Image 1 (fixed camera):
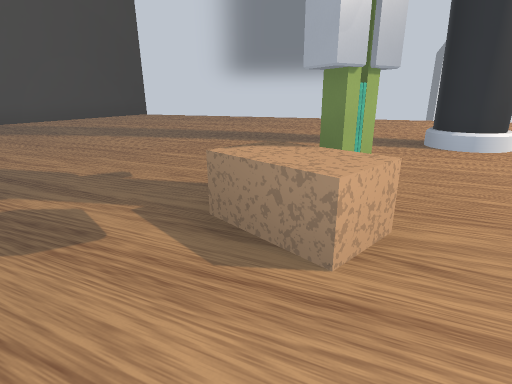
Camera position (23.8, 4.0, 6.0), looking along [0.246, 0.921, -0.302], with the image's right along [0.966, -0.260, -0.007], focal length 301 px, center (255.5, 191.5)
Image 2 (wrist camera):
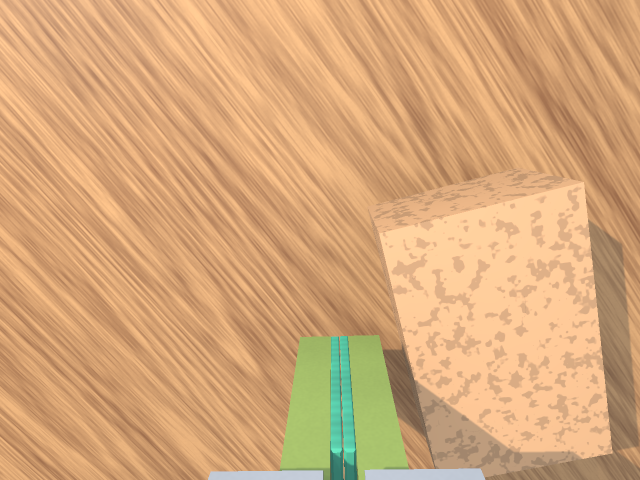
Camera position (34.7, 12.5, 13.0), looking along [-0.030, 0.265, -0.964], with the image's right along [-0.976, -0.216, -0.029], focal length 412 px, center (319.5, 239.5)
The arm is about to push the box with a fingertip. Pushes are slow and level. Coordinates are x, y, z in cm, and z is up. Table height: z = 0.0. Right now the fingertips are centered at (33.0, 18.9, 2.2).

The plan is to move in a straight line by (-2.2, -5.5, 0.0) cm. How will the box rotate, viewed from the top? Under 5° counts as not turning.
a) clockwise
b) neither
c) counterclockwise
a
